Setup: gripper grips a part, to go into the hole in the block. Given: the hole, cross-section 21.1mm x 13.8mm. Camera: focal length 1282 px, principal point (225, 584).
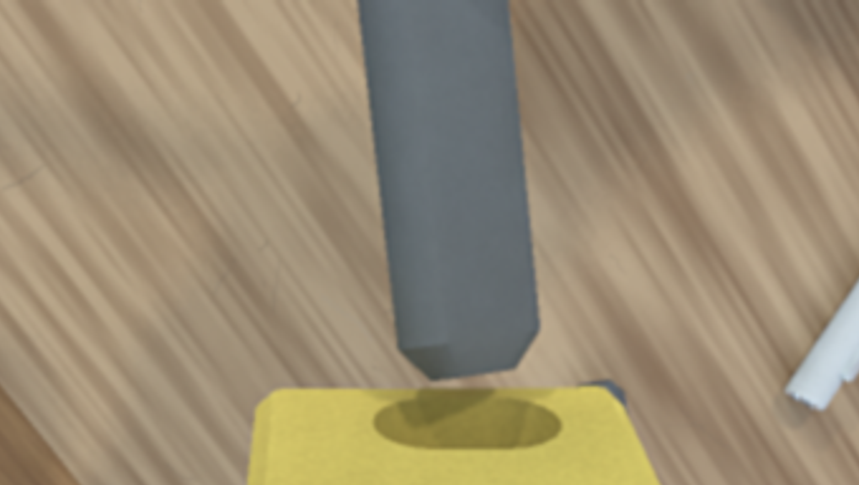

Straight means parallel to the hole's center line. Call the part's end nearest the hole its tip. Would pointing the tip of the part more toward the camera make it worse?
Yes

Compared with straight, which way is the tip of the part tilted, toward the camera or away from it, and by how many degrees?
Toward the camera, 21°

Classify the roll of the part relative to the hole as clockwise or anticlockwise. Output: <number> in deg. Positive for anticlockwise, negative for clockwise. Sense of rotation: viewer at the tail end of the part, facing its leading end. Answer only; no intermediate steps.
+24

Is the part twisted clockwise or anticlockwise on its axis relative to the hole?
Anticlockwise

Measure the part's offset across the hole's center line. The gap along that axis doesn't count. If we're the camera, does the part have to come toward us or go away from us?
toward us

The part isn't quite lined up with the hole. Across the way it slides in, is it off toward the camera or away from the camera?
away

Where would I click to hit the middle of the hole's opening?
(466, 422)

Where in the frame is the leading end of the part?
(472, 375)

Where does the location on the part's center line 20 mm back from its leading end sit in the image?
(453, 195)

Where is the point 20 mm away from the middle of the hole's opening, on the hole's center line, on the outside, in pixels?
(478, 247)

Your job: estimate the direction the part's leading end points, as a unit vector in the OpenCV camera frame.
[0.14, 0.98, 0.16]

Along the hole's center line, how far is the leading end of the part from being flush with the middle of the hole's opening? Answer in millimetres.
4 mm

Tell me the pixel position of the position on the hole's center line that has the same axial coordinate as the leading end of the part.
(468, 390)

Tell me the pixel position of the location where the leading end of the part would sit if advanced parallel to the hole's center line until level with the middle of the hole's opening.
(470, 406)
